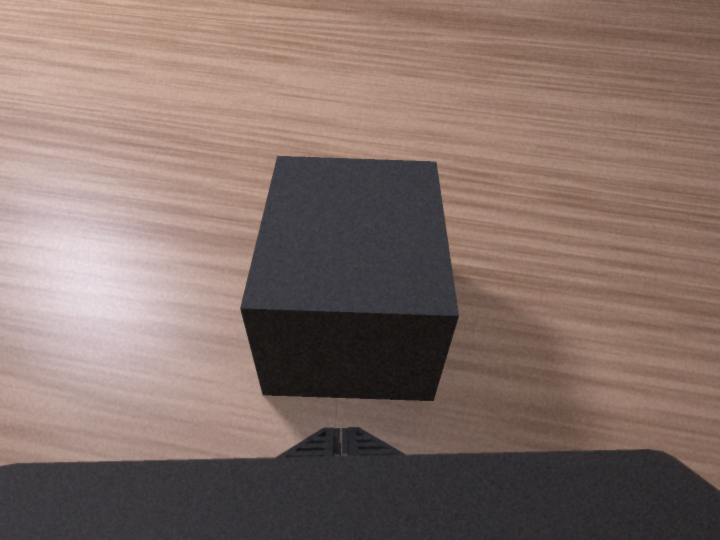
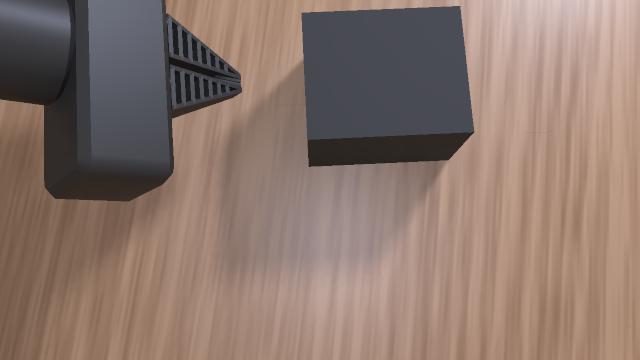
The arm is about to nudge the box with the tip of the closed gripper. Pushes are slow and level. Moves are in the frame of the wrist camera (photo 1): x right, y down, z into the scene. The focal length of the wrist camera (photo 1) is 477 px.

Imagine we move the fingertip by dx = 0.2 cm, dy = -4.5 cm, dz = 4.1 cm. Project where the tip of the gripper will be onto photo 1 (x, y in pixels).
(349, 300)

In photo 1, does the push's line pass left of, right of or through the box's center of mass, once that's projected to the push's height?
Through it

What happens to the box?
It slides along with almost no turn.

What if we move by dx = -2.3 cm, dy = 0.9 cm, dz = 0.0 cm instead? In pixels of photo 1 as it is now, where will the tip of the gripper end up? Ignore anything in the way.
(271, 468)

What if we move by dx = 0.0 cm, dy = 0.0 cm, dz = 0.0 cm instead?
(341, 442)
